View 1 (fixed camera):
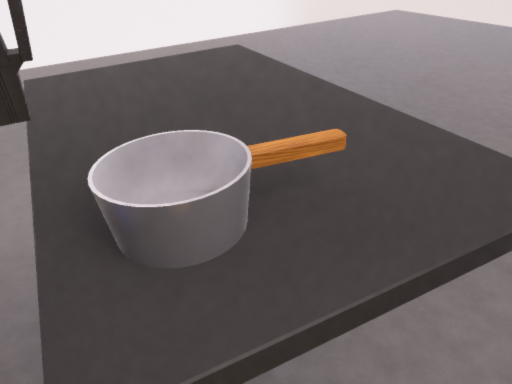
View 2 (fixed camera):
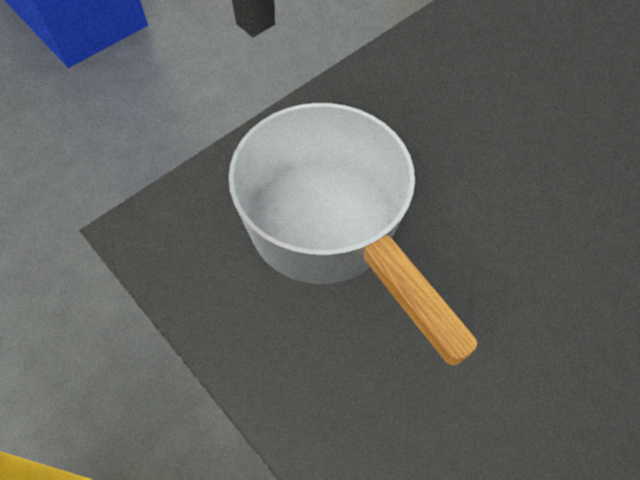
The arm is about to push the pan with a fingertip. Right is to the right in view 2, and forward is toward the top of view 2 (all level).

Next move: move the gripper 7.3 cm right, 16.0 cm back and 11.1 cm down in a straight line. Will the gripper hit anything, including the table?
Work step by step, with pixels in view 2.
Path of the gripper's tip: (255, 24) to (346, 270)
Height above the table: 12.8 cm to 1.7 cm
After 18.7 cm, a finger hits the pan at (347, 247).
Answer: Yes
